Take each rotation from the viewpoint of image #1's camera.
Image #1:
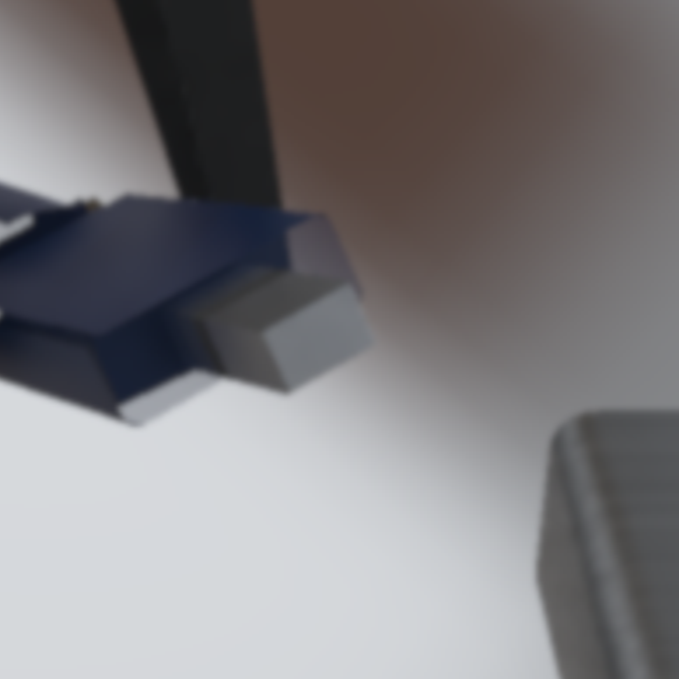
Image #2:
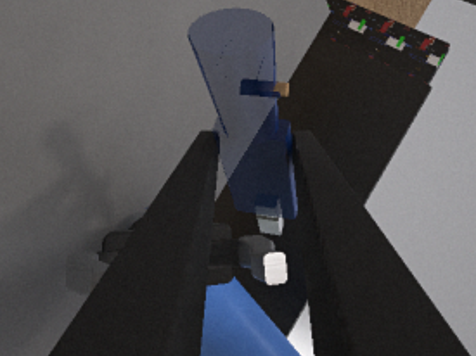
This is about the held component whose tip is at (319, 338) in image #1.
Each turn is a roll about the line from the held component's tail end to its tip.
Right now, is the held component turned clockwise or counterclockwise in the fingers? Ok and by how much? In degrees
Counterclockwise, 14.2°
